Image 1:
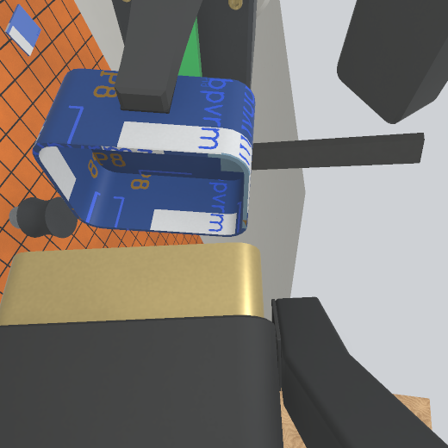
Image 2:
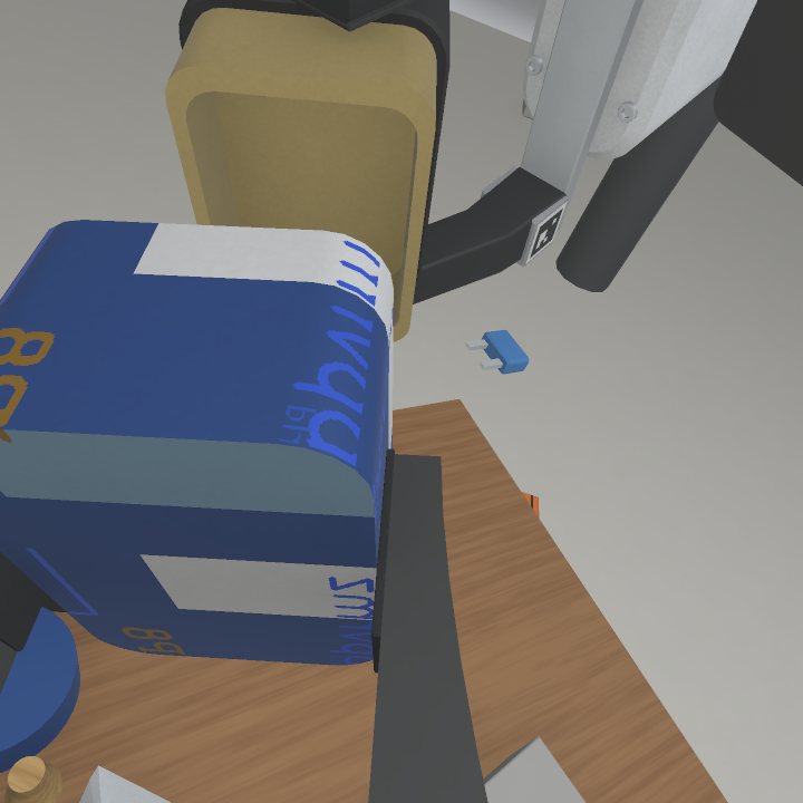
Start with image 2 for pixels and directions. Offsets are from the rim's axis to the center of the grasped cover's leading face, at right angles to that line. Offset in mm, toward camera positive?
-5.2 mm
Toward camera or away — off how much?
5.2 mm away from the camera.
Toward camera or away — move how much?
5.2 mm toward the camera.
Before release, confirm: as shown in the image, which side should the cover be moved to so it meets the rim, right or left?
Right
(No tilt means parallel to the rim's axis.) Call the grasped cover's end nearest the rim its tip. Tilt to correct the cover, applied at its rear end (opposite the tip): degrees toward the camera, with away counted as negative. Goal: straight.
-5°
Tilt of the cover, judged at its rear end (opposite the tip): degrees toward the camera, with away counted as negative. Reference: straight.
5°
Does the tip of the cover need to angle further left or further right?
Further left
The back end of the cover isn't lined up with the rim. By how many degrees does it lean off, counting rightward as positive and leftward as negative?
-2°
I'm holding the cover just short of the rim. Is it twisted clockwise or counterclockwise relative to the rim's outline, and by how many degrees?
Counterclockwise, 4 degrees.
